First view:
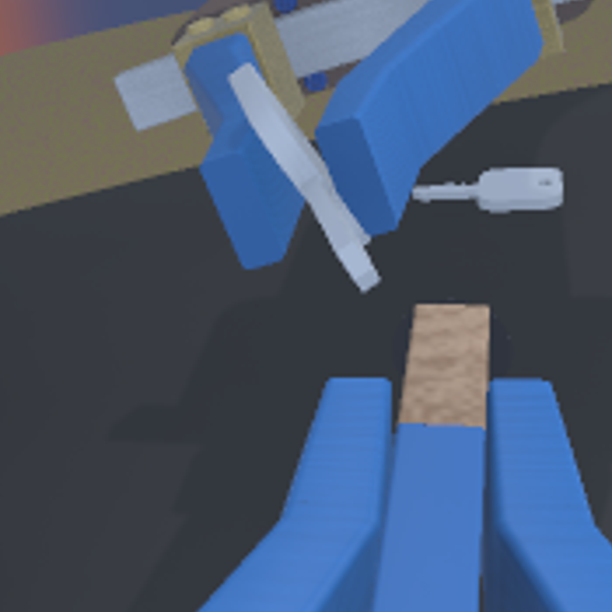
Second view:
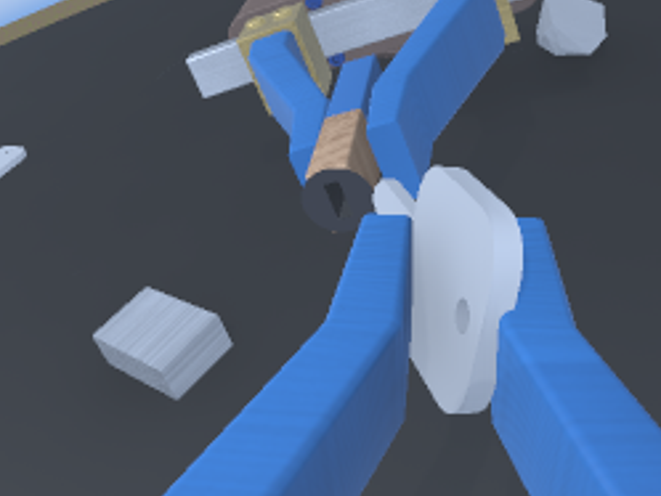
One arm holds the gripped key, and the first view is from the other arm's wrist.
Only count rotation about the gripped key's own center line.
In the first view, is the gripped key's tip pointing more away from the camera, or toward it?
toward

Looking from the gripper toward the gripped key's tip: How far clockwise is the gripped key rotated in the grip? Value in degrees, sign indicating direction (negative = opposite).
+10
